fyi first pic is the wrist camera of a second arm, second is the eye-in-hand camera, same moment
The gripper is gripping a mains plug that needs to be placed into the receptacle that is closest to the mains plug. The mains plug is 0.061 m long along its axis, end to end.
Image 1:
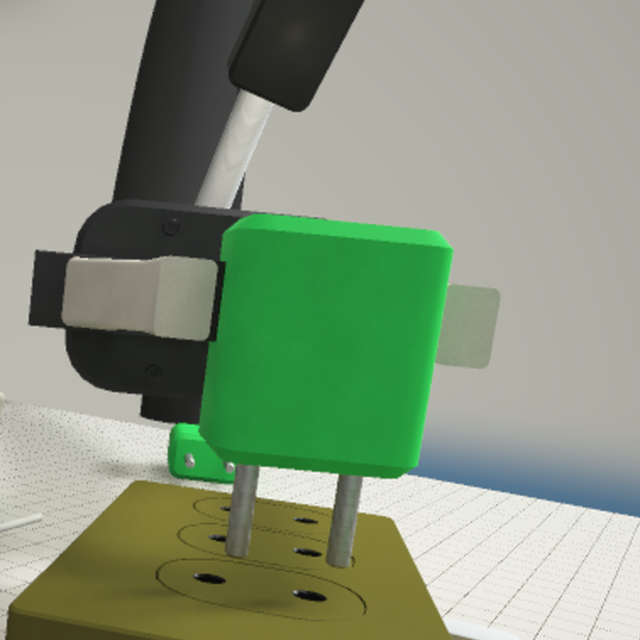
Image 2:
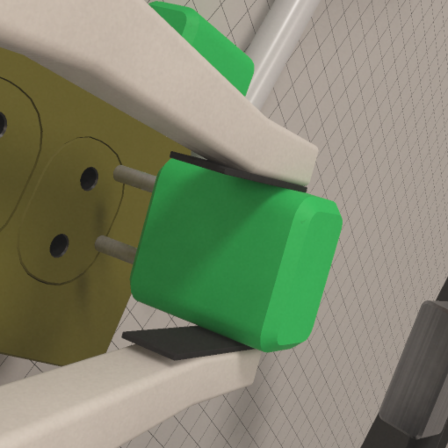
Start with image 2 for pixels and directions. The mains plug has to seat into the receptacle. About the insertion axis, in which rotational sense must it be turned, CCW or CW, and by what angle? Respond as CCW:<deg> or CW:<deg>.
CW:14
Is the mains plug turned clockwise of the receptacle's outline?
No.
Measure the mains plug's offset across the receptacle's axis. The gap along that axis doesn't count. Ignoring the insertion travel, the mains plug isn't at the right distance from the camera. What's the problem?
It's too far from the camera.
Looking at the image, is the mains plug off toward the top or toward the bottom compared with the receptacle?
It's off toward the top of the image.
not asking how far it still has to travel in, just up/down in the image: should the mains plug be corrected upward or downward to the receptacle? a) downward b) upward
a
